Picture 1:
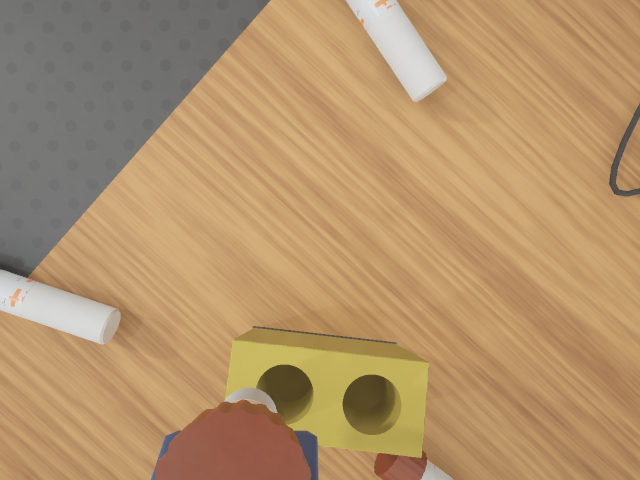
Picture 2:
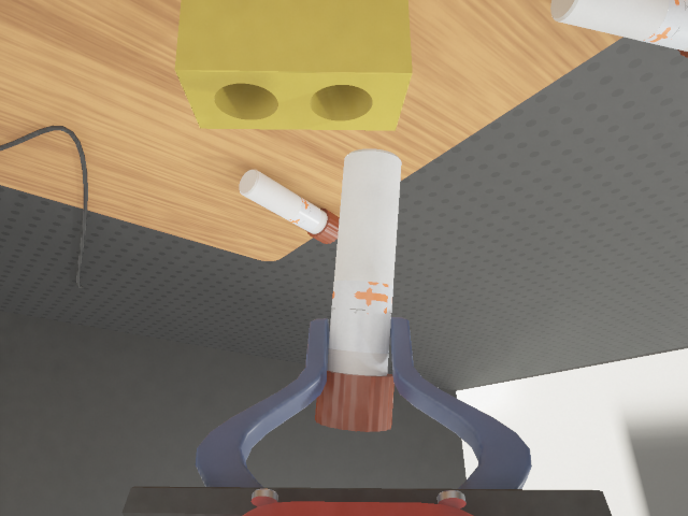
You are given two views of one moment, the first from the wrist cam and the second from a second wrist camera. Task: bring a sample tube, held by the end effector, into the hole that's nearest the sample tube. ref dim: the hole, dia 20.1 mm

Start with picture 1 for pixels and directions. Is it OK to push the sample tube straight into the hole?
Not yet. Swing the sample tube's tail end 6° left and 7° down in the image, pivoting on its leading end. Move the sample tube 9.5 mm right and 2.5 mm up in the image. Then guide it straight in.
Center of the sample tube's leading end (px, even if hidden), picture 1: (248, 417)
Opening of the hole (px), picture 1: (284, 394)
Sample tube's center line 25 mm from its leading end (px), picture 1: (245, 431)
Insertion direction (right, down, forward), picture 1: [0.00, 0.12, 0.99]
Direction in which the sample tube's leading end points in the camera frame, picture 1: [-0.10, 0.24, 0.97]
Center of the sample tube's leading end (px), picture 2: (373, 158)
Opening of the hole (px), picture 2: (341, 103)
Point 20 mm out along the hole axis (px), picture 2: (341, 160)
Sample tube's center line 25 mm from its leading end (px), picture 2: (366, 239)
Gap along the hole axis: 20.9 mm
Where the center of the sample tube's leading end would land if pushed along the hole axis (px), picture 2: (371, 97)
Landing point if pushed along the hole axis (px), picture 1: (256, 401)
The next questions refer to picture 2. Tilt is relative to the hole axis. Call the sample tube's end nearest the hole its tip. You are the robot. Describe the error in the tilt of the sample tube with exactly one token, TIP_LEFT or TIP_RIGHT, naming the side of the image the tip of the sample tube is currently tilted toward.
TIP_RIGHT
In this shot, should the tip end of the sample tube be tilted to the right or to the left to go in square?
It should be tilted to the left.
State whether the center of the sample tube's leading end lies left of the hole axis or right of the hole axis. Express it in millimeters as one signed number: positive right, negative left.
9.5
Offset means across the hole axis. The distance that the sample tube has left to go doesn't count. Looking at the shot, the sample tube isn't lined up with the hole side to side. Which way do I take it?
Left
